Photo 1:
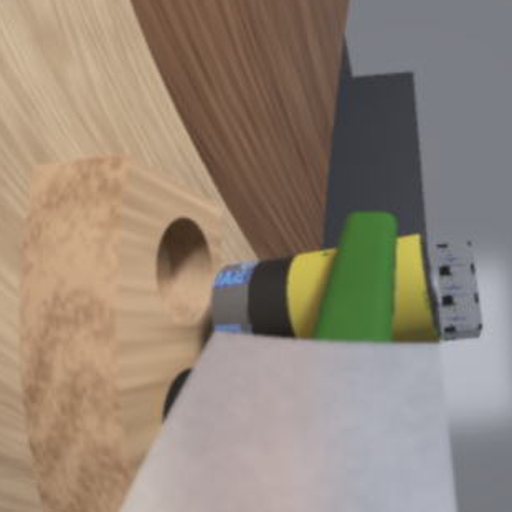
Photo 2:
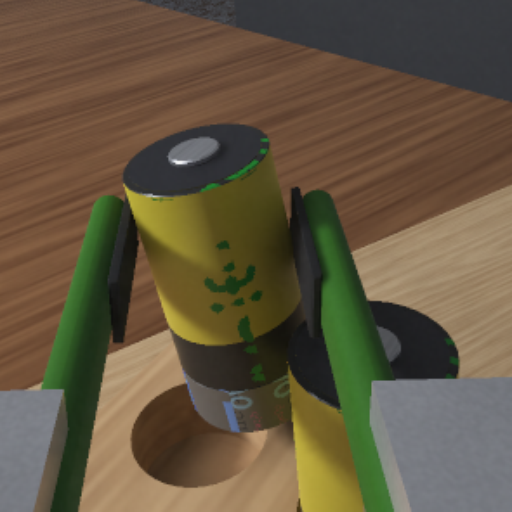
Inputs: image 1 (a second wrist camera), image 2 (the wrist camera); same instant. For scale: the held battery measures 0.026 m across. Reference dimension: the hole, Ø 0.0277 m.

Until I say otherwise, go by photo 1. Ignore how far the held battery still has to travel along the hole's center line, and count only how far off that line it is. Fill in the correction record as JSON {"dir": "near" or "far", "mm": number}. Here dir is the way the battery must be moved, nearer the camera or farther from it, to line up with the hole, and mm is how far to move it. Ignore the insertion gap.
{"dir": "near", "mm": 7}
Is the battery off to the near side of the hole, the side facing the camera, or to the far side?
far
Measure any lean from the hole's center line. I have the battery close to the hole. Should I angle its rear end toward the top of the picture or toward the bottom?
Bottom
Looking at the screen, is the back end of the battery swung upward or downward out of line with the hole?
upward
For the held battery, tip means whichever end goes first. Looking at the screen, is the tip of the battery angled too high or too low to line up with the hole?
Too low
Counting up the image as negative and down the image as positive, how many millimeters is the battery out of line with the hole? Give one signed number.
+11 mm
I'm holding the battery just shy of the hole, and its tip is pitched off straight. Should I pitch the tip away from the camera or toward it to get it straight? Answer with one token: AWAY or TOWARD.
TOWARD
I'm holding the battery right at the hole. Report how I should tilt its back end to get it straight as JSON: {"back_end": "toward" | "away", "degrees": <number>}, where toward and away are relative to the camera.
{"back_end": "away", "degrees": 4}
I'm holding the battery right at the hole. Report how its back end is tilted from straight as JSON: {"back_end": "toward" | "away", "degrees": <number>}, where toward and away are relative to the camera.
{"back_end": "toward", "degrees": 4}
